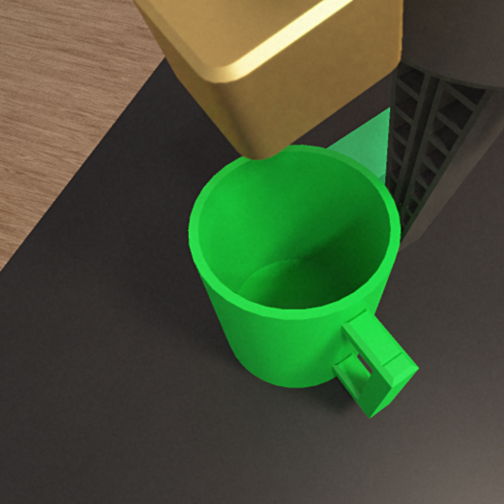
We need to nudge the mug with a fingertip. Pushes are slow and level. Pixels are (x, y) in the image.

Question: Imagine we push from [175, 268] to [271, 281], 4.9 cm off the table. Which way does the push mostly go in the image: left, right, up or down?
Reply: right

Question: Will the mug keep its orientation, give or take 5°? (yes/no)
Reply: yes
